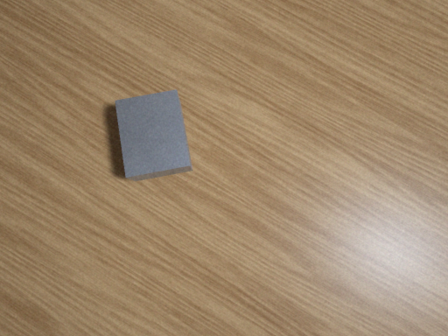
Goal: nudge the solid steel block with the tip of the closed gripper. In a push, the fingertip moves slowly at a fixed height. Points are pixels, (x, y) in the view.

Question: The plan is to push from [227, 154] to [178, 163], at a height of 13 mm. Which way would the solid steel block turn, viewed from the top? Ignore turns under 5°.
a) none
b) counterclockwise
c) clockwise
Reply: c
